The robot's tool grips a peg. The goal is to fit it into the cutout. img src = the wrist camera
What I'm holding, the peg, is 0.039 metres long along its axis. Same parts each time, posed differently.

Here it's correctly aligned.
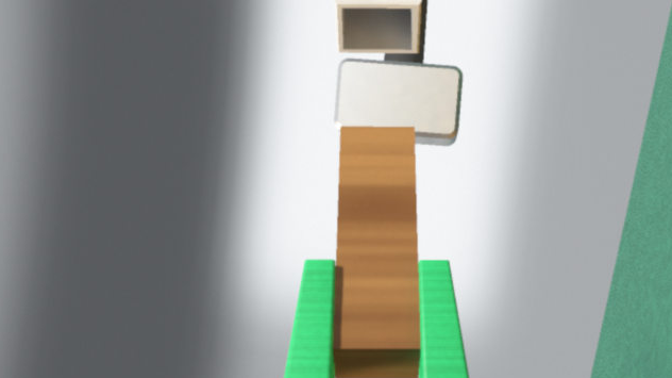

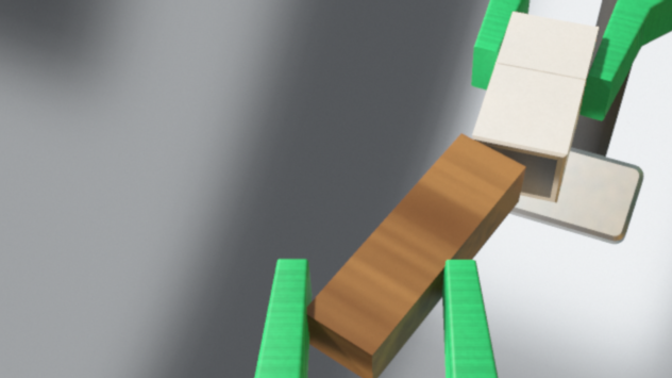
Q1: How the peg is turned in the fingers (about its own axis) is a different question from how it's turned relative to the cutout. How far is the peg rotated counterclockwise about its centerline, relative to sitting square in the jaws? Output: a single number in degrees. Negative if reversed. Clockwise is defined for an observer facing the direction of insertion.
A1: +0.2
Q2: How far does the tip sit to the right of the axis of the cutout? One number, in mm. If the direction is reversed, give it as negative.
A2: -3.8
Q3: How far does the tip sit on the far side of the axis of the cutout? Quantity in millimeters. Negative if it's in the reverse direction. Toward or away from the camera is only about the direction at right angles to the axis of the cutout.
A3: -1.6
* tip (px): (490, 167)
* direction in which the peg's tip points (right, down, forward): [0.57, -0.68, 0.45]

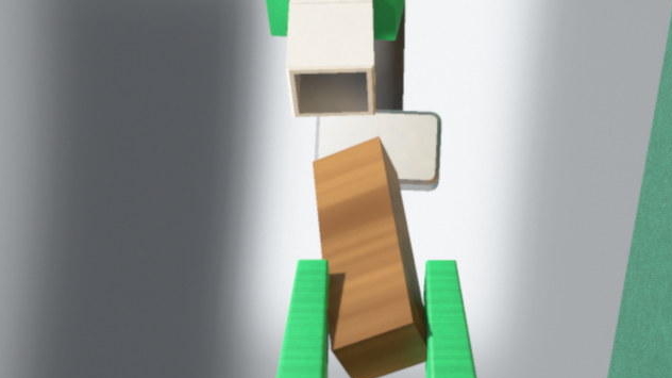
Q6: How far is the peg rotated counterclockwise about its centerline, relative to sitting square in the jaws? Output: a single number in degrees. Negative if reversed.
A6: +21.7
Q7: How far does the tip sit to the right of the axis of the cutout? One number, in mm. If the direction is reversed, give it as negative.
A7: +3.9
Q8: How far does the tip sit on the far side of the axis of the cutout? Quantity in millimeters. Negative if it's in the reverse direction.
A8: -0.2
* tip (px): (355, 167)
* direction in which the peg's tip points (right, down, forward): [-0.12, -0.71, 0.69]

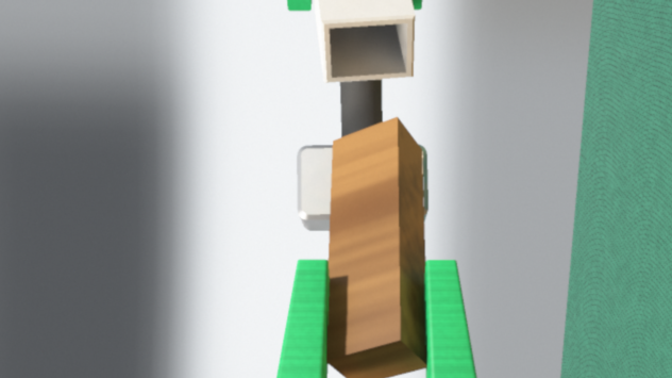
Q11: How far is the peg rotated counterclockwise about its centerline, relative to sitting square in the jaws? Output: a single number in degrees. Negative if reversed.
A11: +28.8
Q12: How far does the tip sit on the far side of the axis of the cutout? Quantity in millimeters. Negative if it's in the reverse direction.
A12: +9.0
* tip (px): (377, 144)
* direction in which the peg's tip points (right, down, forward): [-0.01, -0.83, 0.56]

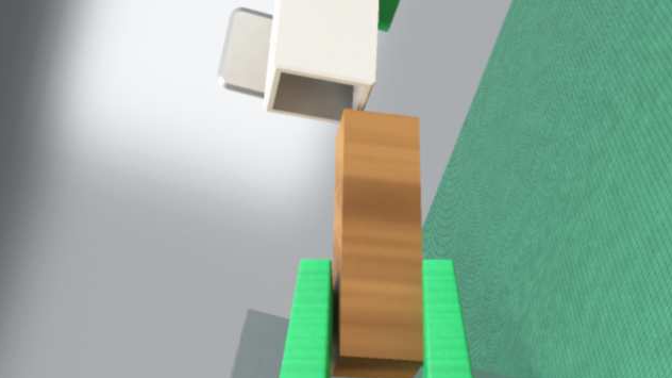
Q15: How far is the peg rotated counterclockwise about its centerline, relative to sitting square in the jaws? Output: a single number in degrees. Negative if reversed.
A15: -11.0
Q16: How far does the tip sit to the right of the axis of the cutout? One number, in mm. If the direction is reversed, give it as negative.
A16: +9.1
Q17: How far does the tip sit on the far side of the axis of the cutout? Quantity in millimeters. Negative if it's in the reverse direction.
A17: +6.0
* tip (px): (376, 128)
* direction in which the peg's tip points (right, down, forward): [-0.01, -0.90, 0.43]

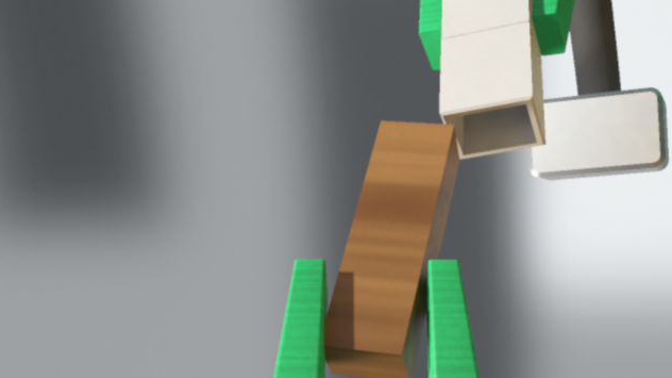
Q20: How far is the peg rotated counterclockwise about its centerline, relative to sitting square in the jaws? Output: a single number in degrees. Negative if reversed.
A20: +10.5
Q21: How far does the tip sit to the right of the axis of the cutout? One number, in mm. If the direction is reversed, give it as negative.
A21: -11.3
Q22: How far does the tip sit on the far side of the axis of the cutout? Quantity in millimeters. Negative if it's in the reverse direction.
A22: -1.9
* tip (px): (420, 140)
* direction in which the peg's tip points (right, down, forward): [0.21, -0.84, 0.49]

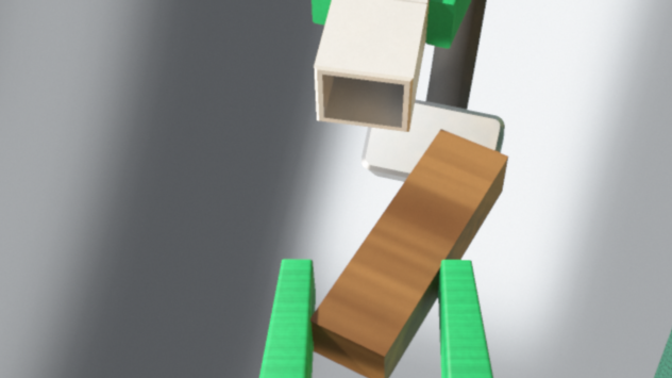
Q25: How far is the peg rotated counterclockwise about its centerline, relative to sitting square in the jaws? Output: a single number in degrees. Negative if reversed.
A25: 0.0
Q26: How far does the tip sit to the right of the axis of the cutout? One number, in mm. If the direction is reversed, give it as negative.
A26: +17.9
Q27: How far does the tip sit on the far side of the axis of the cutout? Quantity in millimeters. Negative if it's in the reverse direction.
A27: +6.4
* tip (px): (472, 160)
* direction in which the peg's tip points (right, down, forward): [0.47, -0.73, 0.50]

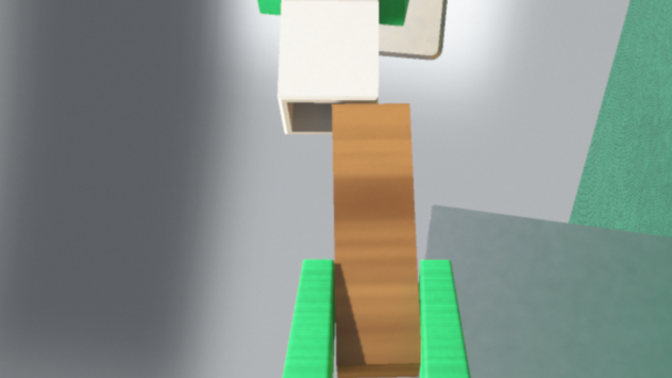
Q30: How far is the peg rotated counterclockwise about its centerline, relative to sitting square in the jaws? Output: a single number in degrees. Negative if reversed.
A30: -1.0
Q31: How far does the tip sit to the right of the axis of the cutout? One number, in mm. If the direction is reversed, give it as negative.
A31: +6.1
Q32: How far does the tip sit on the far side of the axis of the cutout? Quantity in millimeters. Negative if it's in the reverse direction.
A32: -0.9
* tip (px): (370, 117)
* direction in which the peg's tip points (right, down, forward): [-0.04, -0.95, 0.32]
